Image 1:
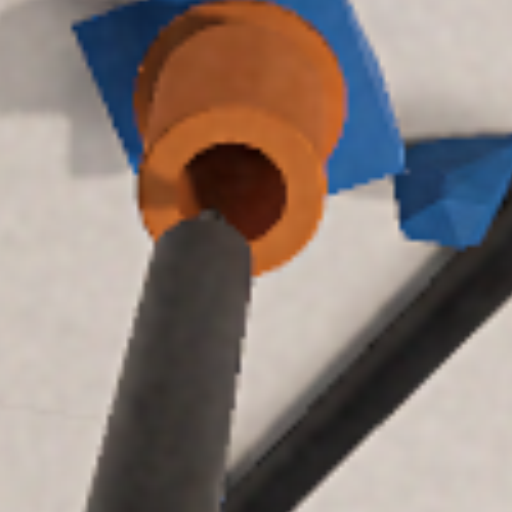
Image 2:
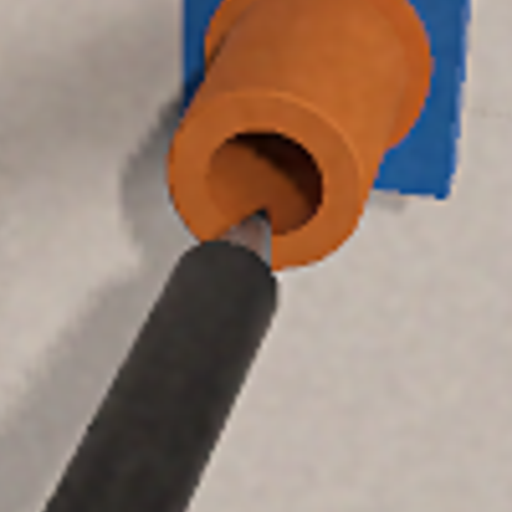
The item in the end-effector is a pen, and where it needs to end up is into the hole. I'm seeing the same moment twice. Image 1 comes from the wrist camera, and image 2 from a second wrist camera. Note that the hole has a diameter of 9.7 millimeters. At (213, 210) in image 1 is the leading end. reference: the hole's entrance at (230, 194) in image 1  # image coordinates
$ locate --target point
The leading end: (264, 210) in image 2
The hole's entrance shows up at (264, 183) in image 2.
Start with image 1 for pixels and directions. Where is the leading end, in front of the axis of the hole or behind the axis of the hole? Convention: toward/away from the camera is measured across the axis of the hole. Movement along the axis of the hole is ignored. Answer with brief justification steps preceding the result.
Image 1: leading end at (213, 210), hole at (230, 194)
Image 2: leading end at (264, 210), hole at (264, 183)
Let g be the gap along the axis, d the offset away from image 1's camera, and s the offset to the right in image 1
s ≈ -1.4 mm
In image 1 it looks 1.6 mm out along the axis: 0.36 g + 0.93 d + 0.01 s = 1.6
In image 2 it looks 2.1 mm out along the axis: 0.47 g + 0.12 d - 0.87 s = 2.1
Solving: g = 1.6 mm, d = 1.1 mm
=> behind
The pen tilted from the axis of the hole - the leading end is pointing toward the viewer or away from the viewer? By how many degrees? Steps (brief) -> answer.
If it were straight, the pen would be seen about 21° from end-on
It's seen about 20° from end-on
Its rear end leans 21 - 20 = 1° toward the viewer, so its leading end points away from the viewer
=> 1 degree away
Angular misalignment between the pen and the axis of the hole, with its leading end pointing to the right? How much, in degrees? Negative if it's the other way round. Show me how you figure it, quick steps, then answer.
Leading end at (213, 210)
50 mm back along its center line: (161, 465)
If it were straight, that would be at (182, 484)
The difference has a component of 23.0 px to the left
At about 15.07 px/mm, that's 23.0 / 15.07 = 1.5 mm
Its rear end leans asin(1.5 / 50) = 2° that way, so its leading end points to the right
=> 2
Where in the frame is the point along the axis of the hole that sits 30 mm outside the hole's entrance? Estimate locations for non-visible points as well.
(217, 336)
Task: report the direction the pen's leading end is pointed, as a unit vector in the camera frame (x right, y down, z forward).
[0.05, -0.54, 0.84]
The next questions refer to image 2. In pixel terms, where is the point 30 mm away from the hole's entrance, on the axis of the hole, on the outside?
(184, 366)
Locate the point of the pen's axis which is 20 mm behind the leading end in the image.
(204, 332)
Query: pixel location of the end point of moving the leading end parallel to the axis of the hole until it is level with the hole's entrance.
(268, 202)
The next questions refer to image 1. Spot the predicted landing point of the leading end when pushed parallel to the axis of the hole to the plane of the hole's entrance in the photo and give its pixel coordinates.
(214, 204)
